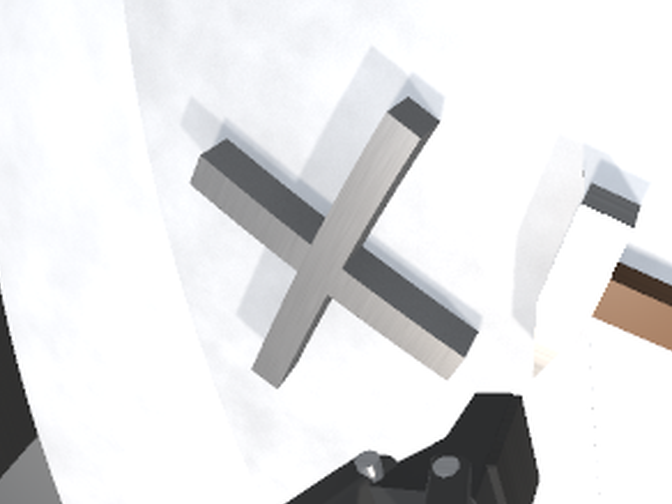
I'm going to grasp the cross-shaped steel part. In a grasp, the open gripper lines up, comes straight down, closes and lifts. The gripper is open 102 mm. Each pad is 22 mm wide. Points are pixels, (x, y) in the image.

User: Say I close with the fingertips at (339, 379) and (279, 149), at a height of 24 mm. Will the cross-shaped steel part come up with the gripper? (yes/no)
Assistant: no
